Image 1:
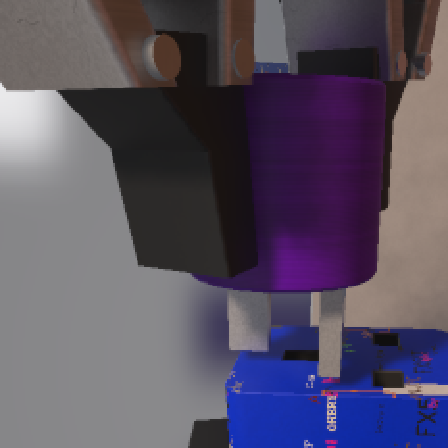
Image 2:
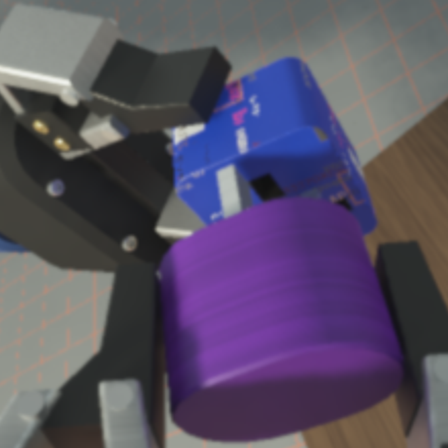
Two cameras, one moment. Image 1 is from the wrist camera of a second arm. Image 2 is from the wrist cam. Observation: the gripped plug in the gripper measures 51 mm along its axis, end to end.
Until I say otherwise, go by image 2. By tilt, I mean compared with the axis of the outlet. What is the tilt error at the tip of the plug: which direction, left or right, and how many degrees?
Left, 2°

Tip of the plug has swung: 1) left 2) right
1

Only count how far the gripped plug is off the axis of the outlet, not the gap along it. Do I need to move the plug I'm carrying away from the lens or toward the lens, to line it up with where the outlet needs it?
I need to move it away from the lens.
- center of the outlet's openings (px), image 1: [341, 356]
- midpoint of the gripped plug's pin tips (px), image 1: [286, 350]
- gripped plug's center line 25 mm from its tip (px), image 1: [286, 228]
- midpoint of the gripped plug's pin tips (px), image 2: [247, 193]
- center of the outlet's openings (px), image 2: [279, 205]
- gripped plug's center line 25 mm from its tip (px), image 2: [265, 283]
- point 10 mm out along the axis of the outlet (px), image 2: [285, 237]
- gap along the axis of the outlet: 2.4 mm
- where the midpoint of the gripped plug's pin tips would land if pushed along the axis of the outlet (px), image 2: [246, 185]
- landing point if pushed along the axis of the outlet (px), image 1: [286, 361]

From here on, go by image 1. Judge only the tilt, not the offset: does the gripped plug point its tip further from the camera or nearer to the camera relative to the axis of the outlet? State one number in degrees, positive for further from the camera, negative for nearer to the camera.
-1

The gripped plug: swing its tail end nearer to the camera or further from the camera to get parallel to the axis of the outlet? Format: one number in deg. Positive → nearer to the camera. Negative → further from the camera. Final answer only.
1

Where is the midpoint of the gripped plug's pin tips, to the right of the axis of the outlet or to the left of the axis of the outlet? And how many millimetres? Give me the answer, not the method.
left, 11.5 mm

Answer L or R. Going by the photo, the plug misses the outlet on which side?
L
